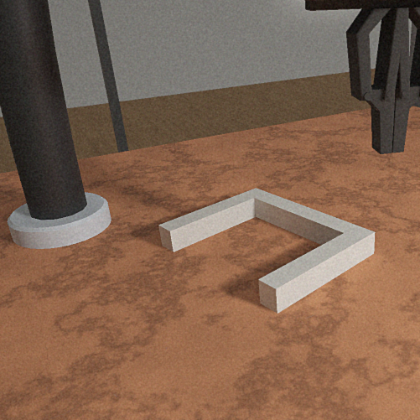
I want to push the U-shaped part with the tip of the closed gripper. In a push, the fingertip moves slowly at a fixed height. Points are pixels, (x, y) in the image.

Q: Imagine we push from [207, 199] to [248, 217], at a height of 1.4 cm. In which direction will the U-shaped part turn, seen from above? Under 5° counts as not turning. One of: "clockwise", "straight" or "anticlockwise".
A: straight
